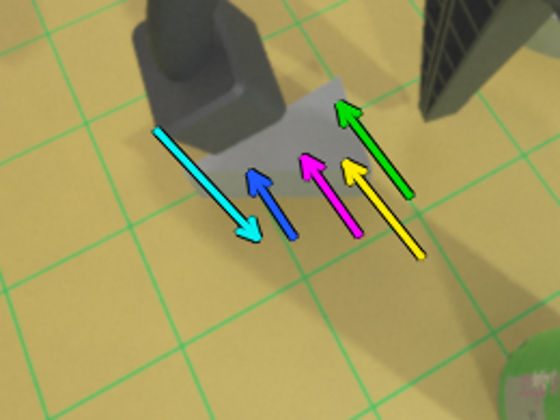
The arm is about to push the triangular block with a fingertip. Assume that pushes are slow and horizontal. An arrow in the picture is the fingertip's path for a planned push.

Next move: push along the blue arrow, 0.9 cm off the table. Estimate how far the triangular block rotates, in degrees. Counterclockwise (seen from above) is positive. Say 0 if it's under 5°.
-33
